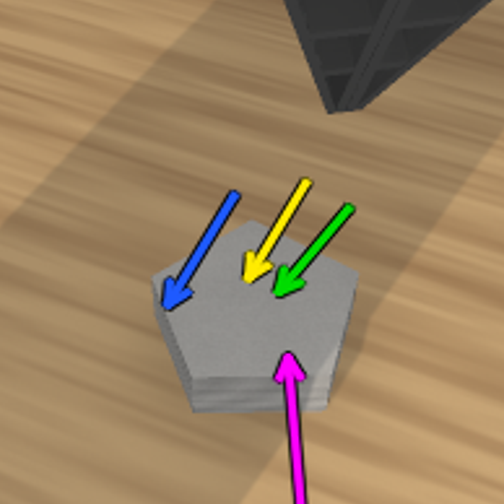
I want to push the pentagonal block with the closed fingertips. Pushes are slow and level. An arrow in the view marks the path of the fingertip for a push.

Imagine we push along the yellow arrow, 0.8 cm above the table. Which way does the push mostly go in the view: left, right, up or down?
down

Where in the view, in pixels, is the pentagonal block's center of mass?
(255, 320)

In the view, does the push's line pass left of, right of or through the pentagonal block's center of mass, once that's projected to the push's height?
Left of it

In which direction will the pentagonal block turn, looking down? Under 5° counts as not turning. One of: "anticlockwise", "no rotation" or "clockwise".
anticlockwise
